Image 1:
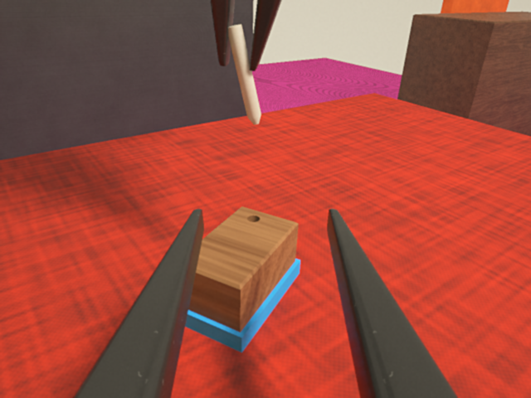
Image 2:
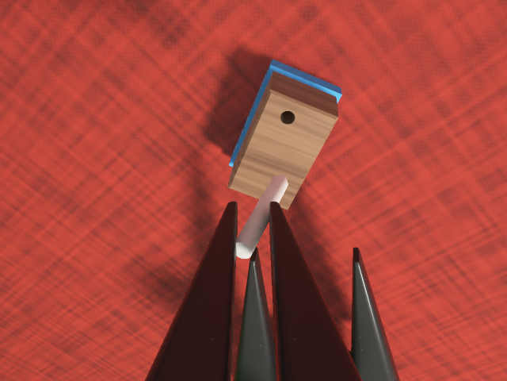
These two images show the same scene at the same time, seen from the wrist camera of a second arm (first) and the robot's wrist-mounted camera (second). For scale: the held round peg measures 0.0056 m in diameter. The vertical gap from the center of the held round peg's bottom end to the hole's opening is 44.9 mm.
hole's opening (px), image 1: x=253, y=218
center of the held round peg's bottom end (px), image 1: x=256, y=123
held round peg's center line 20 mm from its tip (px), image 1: x=244, y=74
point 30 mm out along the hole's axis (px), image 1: x=255, y=157
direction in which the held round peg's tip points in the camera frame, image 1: [0.21, 0.87, 0.45]
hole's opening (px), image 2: x=287, y=117
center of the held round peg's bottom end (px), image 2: x=282, y=177
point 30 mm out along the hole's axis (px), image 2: x=284, y=154
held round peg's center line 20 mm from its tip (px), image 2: x=262, y=212
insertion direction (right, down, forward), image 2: [0.10, -0.56, 0.82]
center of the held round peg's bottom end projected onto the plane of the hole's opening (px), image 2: x=287, y=117
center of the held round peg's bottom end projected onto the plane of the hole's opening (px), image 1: x=253, y=218
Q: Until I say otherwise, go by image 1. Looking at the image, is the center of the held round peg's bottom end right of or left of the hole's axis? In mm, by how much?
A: 0 mm
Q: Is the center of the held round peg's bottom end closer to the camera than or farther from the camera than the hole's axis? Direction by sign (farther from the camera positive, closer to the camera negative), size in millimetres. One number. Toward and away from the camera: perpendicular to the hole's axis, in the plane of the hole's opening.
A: 0
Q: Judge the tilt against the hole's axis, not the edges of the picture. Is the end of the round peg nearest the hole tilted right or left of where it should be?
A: right
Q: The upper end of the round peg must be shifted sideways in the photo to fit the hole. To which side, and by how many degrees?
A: Right, 13.8°
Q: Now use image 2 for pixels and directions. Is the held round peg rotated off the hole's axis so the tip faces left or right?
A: right
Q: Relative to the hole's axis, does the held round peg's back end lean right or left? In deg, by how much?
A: 13.8° left
